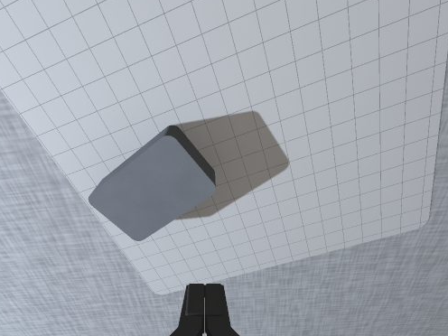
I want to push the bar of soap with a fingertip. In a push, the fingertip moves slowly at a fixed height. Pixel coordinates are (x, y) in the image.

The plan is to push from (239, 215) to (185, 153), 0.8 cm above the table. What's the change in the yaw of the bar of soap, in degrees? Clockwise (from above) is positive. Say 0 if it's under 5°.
-38
